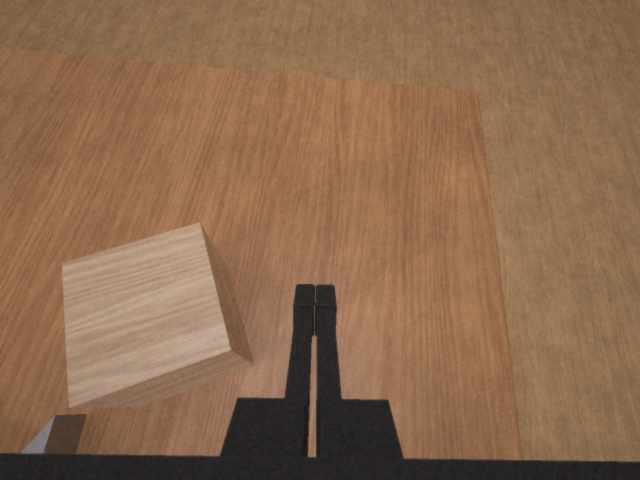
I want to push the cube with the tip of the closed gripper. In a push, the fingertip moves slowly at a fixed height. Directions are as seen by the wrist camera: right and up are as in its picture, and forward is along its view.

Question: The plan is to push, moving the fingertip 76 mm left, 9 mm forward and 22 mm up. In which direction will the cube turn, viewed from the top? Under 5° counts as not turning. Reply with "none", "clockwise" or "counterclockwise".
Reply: counterclockwise

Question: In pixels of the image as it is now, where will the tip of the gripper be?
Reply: [153, 248]

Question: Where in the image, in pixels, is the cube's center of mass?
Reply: [169, 320]

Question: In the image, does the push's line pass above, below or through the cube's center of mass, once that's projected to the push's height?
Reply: Above it
